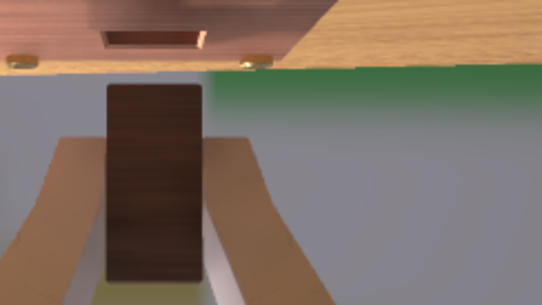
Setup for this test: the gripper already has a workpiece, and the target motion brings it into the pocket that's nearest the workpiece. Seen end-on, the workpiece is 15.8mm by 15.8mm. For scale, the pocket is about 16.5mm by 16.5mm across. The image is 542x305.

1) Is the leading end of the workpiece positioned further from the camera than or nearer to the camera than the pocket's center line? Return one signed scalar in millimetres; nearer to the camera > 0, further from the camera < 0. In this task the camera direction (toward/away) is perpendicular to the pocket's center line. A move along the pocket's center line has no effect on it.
0.2
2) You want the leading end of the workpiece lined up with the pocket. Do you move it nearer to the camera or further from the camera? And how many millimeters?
further, 0.2 mm
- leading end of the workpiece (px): (154, 88)
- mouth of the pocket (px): (152, 40)
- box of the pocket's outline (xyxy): [103, 31, 202, 48]
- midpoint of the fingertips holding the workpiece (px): (154, 167)
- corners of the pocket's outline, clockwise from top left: (103, 31), (202, 31), (196, 48), (109, 48)
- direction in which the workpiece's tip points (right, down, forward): [0.00, -0.99, 0.12]
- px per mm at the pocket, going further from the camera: 1.0
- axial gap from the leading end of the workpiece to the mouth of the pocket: 8.6 mm
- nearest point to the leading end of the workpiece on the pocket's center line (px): (152, 89)
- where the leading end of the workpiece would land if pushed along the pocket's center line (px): (154, 40)
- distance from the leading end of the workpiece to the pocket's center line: 0.3 mm
